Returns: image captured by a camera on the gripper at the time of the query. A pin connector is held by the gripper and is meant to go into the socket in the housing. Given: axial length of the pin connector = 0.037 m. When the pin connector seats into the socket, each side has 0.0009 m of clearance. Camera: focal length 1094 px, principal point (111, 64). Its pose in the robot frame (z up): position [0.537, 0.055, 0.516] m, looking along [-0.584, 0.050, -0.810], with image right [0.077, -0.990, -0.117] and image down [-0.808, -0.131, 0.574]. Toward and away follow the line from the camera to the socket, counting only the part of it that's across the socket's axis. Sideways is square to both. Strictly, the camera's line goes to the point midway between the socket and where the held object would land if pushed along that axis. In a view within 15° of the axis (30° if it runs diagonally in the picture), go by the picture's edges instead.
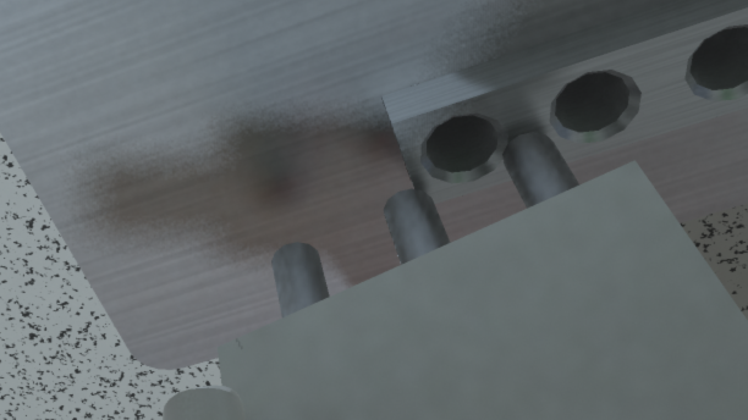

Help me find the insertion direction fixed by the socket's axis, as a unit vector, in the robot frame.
[-0.06, 0.12, -0.99]
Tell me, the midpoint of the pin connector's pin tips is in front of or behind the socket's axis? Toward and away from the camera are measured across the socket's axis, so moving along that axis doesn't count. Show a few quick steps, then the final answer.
Leading end at (408, 208), socket at (595, 107)
Gap along the axis ≈ 1.2 mm
Pushed straight in, it lands at (405, 200)
Its miss has a component of 12.1 px away from the viewer
Scale that way ≈ 8.26 px/mm
Offset = 12.1 / 8.26 = 1.5 mm
So: behind
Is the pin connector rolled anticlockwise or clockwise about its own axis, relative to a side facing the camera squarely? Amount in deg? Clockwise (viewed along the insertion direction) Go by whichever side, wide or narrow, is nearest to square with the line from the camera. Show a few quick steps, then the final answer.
Across its leading end, its midline runs from (276, 269) to (551, 143)
Square to the camera, that would run from (267, 255) to (557, 159)
So it's rolled about 9° anticlockwise
So: 9° anticlockwise
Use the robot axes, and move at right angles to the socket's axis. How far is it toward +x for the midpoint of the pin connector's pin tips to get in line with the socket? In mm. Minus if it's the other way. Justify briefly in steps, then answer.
Move to the right ≈ 18.9 mm, along [0.57, -0.81, -0.13]
Move away from the viewer ≈ -1.5 mm, along [-0.82, -0.57, -0.02]
x: 18.9 × 0.57 + -1.5 × -0.82 = 12.0 mm
So: 12.0
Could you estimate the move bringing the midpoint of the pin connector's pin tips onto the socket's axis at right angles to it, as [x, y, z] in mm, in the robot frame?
[12.0, -14.5, -2.4]
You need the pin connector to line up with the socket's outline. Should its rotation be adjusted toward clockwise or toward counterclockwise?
It should be adjusted toward clockwise.
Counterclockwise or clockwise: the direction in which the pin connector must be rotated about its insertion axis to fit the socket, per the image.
clockwise
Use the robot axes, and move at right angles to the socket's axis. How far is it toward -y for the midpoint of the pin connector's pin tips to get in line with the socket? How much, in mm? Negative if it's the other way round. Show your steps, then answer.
Move to the right ≈ 18.9 mm, along [0.57, -0.81, -0.13]
Move away from the viewer ≈ -1.5 mm, along [-0.82, -0.57, -0.02]
y: 18.9 × -0.81 + -1.5 × -0.57 = -14.5 mm
So: 14.5
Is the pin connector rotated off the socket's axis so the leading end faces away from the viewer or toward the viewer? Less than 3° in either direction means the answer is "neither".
neither
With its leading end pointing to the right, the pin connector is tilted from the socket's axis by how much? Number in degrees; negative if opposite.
-1
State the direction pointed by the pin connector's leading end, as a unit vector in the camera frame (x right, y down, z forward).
[-0.01, -0.52, 0.86]
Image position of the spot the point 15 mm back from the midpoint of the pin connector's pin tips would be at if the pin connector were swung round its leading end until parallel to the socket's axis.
(450, 325)
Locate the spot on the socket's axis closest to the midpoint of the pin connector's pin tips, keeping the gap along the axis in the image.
(600, 115)
